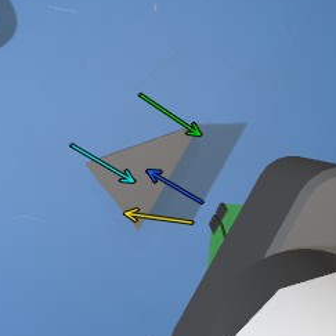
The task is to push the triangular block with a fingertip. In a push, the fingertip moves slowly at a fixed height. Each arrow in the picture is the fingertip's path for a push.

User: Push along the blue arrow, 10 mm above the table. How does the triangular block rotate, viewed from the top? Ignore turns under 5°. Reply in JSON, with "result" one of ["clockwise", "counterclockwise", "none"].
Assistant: {"result": "none"}
